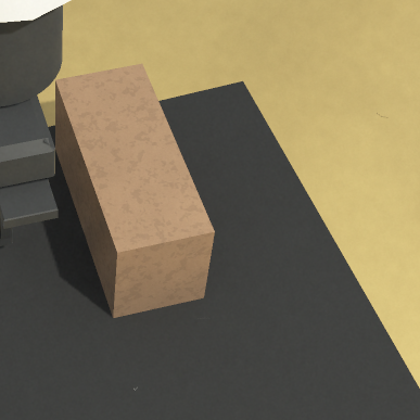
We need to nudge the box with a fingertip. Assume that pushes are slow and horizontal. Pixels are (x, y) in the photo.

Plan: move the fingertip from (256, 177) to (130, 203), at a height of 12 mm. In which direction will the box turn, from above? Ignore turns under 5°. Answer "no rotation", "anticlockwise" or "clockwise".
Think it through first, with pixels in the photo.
In the photo, it goes mostly left.
The center of mass is at (128, 186). Projected to the push's height, it's at (126, 205).
The push's line passes through the center of mass.
Pushing left, through the center of mass, slides it with almost no turn.
Answer: no rotation
